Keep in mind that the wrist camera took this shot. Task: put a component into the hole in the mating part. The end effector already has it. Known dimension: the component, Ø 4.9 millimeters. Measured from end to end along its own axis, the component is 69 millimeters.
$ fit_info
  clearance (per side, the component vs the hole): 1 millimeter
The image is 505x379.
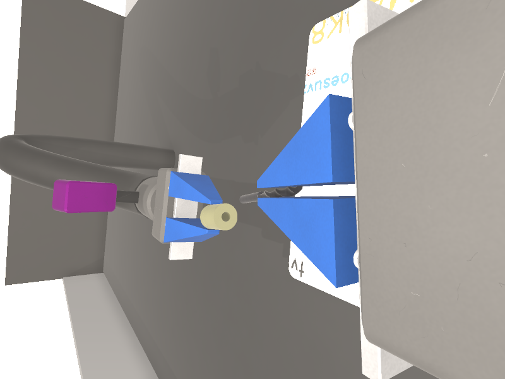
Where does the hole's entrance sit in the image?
(225, 216)
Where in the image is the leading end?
(242, 199)
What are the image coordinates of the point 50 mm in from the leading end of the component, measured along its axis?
(277, 193)
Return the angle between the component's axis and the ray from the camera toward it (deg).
18.8 degrees
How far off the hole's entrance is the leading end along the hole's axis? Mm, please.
27.9 mm
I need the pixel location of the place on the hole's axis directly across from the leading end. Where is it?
(246, 216)
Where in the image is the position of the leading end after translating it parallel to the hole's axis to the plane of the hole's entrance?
(222, 201)
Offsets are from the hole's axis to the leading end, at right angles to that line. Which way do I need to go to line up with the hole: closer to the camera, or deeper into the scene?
Deeper into the scene.
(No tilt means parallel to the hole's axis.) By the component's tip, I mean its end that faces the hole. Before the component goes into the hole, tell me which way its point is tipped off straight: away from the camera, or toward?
Away
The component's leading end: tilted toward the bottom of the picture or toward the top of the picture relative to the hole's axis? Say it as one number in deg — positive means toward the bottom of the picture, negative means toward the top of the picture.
0.8
